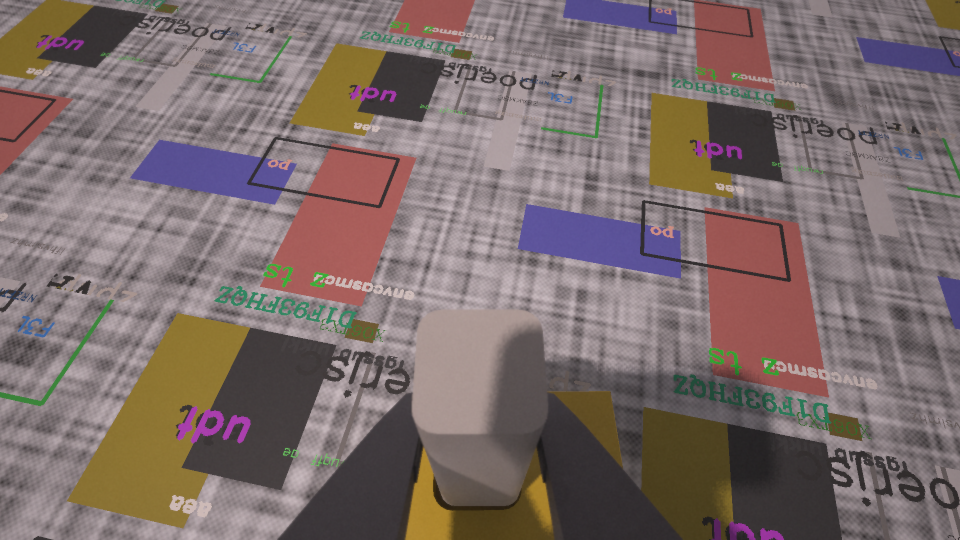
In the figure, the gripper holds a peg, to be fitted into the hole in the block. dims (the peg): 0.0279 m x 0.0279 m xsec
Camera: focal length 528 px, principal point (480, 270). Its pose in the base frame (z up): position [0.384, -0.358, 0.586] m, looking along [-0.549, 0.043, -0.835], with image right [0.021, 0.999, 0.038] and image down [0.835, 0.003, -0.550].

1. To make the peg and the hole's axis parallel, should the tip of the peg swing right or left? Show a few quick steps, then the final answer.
Tip at (480, 464)
50 mm back along its center line: (480, 425)
If it were straight, that would be at (486, 421)
The difference has a component of 6.7 px left
At about 3.52 px/mm, that's 6.7 / 3.52 = 1.9 mm
Its top leans asin(1.9 / 50) = 2° that way, so its tip points right
Answer: Left
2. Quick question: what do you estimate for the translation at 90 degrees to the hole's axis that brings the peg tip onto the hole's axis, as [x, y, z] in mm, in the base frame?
[-0.5, -1.0, 0.0]
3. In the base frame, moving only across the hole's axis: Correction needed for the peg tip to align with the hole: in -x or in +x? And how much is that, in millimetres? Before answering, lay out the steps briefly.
Move right ≈ -1.0 mm, along [0.02, 1.00, 0.00]
Move down in the image ≈ -0.5 mm, along [1.00, -0.02, 0.00]
x: -1.0 × 0.02 + -0.5 × 1.0 = -0.5 mm
Answer: -x, 0.5 mm
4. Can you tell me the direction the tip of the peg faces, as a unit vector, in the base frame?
[-0.02, 0.04, -1.00]
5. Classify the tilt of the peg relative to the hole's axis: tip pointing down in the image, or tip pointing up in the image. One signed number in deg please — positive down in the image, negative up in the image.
-1
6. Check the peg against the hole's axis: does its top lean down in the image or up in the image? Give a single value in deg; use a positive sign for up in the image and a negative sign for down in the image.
-1
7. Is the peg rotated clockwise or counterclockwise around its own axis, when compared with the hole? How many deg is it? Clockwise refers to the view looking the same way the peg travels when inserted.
Clockwise, 1 degree
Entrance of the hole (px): (477, 463)
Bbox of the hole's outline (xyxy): [432, 420, 523, 511]
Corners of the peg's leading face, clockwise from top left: (442, 425), (517, 425), (519, 505), (440, 505)
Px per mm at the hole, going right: 2.7
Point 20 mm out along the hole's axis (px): (479, 448)
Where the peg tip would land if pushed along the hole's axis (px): (479, 464)
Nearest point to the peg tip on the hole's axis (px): (477, 462)
